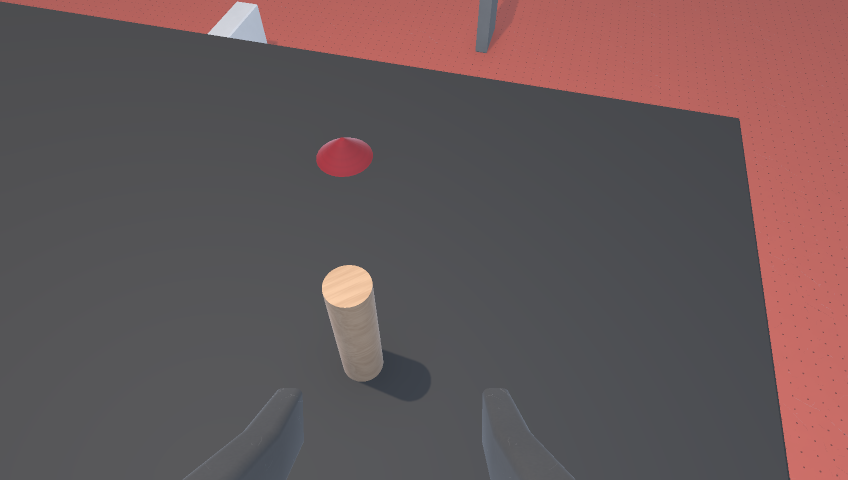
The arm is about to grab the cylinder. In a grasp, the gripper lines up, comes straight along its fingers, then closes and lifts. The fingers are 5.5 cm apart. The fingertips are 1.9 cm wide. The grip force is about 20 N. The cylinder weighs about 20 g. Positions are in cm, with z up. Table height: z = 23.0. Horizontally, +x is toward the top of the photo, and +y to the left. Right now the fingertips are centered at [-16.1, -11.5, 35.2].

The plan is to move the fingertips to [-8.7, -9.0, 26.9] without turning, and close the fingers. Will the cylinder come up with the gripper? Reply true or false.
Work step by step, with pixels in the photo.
Open fingertips: [303, 331] and [410, 331]
Their height above the table: 3.9 cm
Way in: clear.
The fingers overlap it by 2.4 cm from their tips.
Width at the pads: 2.2 cm
Once gripped, the pads press on it head-on.
Weight: about 20 g
Center of mass: [356, 328]
The pads can hold that.
Answer: true

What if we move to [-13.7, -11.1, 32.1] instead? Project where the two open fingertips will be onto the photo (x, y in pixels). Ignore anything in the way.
[317, 383] and [461, 383]

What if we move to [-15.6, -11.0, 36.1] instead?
[283, 391] and [465, 391]

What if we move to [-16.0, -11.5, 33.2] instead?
[314, 434] and [476, 434]

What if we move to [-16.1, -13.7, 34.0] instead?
[377, 430] and [546, 430]

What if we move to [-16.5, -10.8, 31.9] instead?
[300, 461] and [456, 461]

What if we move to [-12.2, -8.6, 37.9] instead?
[214, 264] and [389, 264]

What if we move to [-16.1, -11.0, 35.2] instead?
[289, 418] and [468, 418]
